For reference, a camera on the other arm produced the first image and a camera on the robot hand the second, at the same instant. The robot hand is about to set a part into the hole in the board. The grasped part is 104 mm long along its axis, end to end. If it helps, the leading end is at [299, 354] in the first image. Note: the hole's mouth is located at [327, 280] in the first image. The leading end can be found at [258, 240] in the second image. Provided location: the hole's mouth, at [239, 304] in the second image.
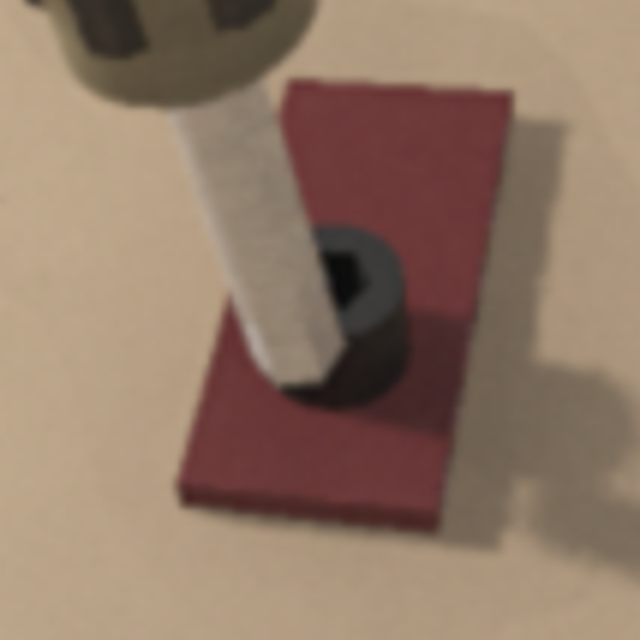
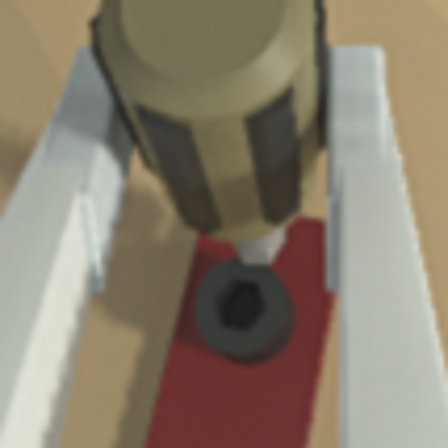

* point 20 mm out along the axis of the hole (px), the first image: [311, 149]
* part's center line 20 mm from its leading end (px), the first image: [258, 227]
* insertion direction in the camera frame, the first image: [0.14, 0.67, 0.73]
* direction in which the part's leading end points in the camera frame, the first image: [0.25, 0.66, 0.71]
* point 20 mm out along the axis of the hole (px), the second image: [217, 280]
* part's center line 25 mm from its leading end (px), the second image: [249, 202]
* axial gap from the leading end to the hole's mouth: 0.9 mm
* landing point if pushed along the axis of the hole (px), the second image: [258, 241]
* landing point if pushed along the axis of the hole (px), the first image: [300, 359]

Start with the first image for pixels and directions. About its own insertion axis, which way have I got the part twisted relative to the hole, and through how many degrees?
Counterclockwise, through 11 degrees.

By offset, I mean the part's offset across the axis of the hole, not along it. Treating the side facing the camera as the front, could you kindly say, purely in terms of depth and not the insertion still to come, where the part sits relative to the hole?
In front of it

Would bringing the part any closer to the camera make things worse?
Yes

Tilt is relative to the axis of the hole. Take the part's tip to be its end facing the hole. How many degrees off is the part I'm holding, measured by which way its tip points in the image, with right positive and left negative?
6°

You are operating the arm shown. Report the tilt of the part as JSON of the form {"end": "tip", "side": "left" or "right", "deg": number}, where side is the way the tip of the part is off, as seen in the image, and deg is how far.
{"end": "tip", "side": "right", "deg": 6}

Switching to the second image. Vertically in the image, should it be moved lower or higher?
Lower

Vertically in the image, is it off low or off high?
High
